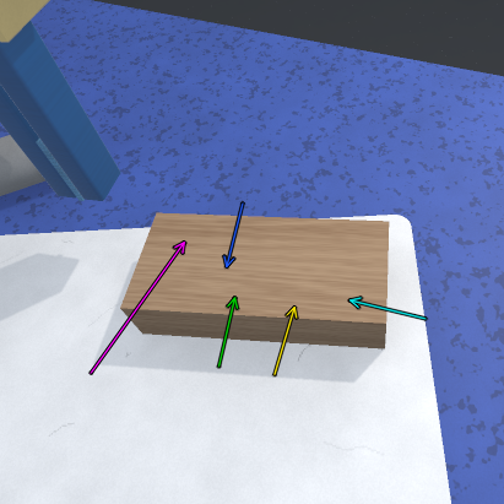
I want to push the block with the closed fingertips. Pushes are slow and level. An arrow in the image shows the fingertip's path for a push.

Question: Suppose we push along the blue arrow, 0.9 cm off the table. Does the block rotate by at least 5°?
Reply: Yes.

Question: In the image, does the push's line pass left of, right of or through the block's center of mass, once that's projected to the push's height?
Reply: Left of it

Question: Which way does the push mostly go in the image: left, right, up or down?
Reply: down

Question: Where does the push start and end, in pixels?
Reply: From (242, 203) to (226, 266)
